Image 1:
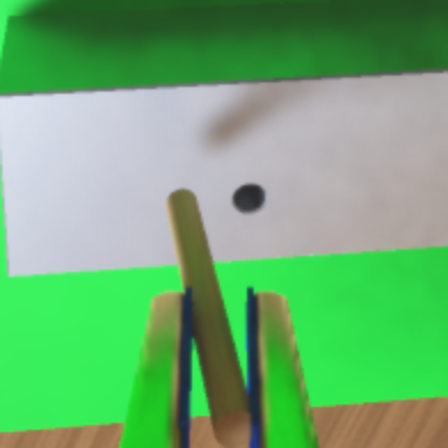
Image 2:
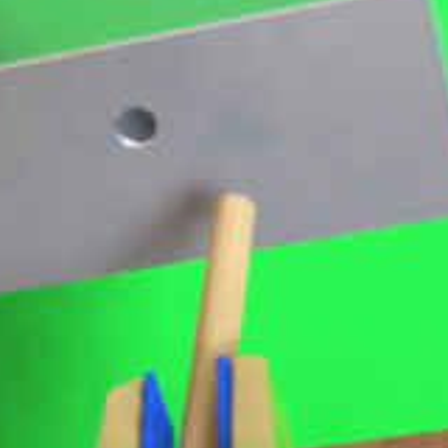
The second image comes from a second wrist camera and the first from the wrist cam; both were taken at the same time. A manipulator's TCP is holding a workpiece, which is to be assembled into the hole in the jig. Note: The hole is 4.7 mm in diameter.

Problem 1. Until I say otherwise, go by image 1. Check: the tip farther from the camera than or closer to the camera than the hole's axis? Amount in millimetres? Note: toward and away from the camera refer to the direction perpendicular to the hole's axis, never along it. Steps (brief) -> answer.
Image 1: tip at (181, 203), hole at (249, 198)
Image 2: tip at (234, 209), hole at (136, 127)
Let g be the gap along the axis, d the offset away from image 1's camera, and s the offset to the right in image 1
s ≈ -9.5 mm
In image 1 it looks -1.1 mm out along the axis: 0.63 g + 0.77 d + 0.03 s = -1.1
In image 2 it looks 6.2 mm out along the axis: 0.59 g - 0.68 d + 0.44 s = 6.2
Solving: g = 8.4 mm, d = -8.0 mm
Final answer: Closer, 8.0 mm
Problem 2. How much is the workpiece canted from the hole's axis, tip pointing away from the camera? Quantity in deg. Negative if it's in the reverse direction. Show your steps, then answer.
Tip at (181, 203)
30 mm back along its center line: (218, 360)
If it were straight, that would be at (197, 388)
The difference has a component of 22.8 px closer to the camera
At about 7.25 px/mm, that's 22.8 / 7.25 = 3.1 mm
Its rear end leans asin(3.1 / 30) = 6° that way, so its tip points farther from the camera
Final answer: 6
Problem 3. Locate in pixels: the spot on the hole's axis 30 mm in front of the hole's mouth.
(279, 367)
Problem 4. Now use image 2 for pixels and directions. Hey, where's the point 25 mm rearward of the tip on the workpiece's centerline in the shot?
(206, 415)
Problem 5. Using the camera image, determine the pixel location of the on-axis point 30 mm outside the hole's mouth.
(95, 321)
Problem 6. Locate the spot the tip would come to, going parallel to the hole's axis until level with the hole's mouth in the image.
(239, 160)
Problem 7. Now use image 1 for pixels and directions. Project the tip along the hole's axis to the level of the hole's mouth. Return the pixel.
(177, 163)
